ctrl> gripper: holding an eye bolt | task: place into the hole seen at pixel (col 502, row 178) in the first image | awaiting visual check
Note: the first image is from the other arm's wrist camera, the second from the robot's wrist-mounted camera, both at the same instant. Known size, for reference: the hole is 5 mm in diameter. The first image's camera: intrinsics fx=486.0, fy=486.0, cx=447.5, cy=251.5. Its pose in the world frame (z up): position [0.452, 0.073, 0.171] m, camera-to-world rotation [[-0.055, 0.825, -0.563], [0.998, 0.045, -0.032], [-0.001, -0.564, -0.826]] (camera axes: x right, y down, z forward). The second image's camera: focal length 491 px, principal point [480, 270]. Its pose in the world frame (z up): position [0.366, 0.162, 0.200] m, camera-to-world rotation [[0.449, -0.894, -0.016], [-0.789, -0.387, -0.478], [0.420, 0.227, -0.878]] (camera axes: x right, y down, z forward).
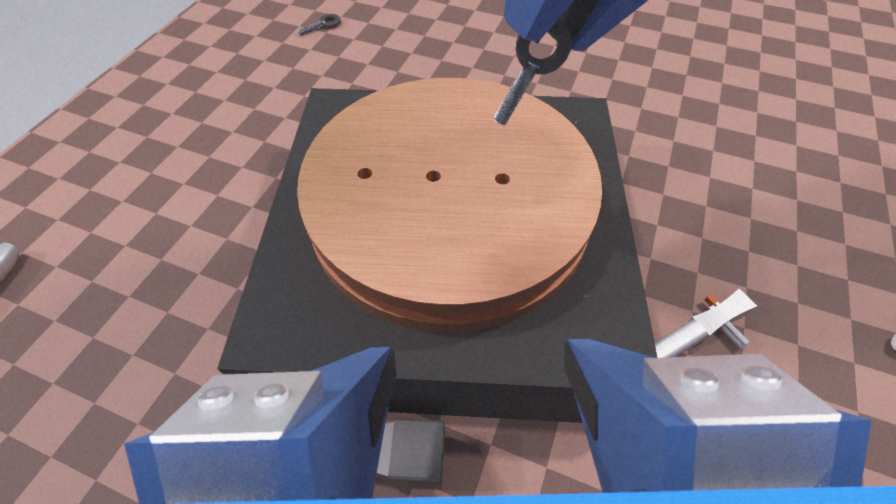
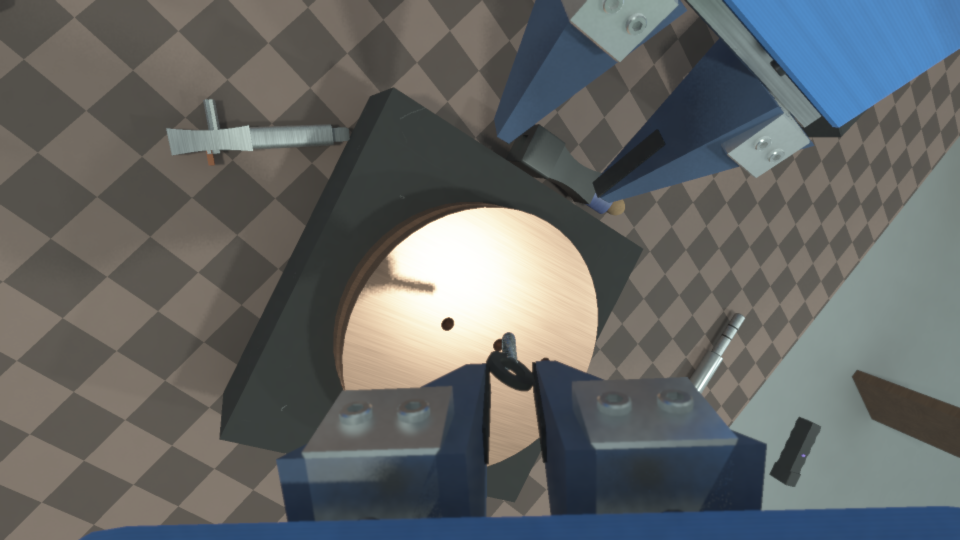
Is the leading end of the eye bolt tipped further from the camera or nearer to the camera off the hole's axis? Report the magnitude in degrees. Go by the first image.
16° nearer
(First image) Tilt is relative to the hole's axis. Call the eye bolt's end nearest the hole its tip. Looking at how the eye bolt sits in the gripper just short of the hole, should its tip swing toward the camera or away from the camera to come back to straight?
Its tip should swing 16° away from the camera.
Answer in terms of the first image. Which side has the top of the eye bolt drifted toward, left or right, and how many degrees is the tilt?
Right, 22°
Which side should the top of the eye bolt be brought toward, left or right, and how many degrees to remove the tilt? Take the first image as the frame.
Left, 22°
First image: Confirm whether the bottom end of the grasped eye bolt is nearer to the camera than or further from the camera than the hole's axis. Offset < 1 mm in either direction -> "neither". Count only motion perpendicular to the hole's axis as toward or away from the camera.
nearer
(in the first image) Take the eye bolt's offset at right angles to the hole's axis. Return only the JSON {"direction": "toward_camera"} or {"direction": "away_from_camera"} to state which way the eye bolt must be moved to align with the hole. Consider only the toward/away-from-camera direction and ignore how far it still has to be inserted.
{"direction": "away_from_camera"}
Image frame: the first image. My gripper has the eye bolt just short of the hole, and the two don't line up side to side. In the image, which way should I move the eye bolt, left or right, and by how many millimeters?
Right, 3 mm
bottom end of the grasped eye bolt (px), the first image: [499, 121]
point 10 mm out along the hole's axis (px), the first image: [505, 156]
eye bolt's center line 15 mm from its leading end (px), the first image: [528, 70]
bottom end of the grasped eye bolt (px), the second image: [508, 338]
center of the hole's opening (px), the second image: [447, 324]
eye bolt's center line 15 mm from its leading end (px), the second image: [509, 359]
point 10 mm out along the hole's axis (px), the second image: [459, 334]
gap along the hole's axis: 31 mm
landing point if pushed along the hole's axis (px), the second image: [466, 307]
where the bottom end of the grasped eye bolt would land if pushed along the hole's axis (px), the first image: [491, 196]
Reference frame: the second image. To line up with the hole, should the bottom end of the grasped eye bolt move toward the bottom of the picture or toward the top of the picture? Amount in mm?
5 mm down
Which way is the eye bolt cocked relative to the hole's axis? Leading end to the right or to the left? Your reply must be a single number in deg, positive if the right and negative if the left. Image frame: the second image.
27
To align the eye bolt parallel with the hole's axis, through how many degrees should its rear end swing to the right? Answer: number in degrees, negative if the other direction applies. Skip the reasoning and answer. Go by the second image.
27
